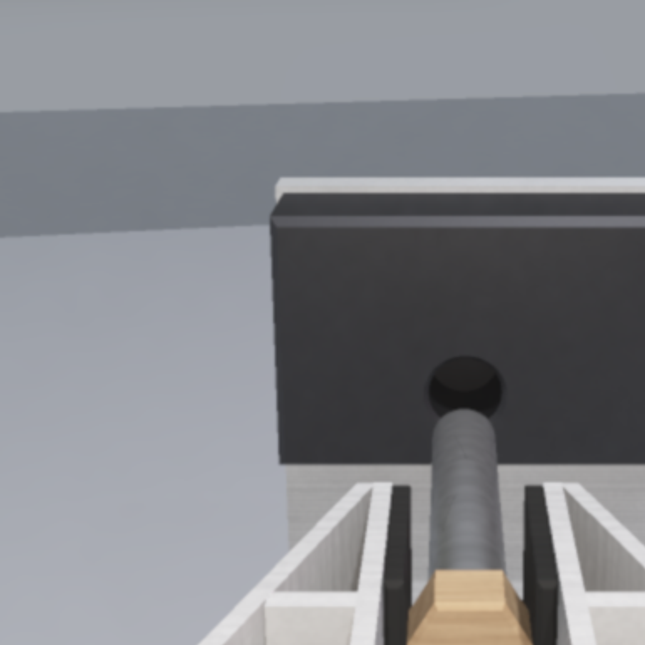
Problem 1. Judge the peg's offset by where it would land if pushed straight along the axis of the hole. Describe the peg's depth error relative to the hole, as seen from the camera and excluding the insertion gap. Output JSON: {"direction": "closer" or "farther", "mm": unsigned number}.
{"direction": "closer", "mm": 2}
